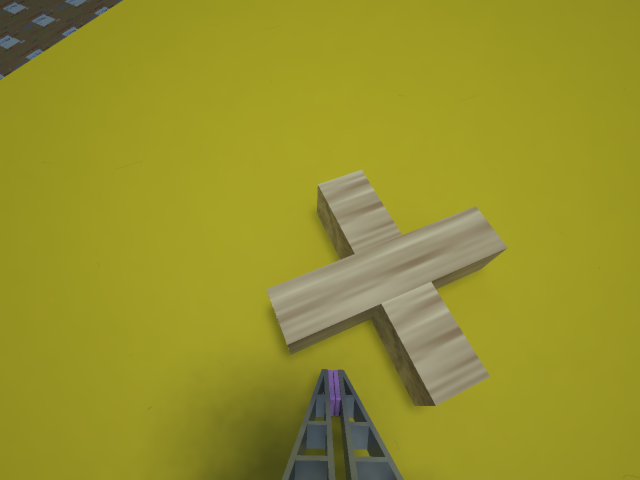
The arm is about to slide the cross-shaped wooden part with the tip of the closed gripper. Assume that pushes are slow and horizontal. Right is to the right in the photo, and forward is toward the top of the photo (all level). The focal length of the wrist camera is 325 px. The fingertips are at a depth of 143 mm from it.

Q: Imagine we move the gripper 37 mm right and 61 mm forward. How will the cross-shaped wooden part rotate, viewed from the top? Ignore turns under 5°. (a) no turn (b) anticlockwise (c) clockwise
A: a

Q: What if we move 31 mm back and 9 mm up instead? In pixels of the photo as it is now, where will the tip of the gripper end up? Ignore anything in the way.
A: [335, 466]
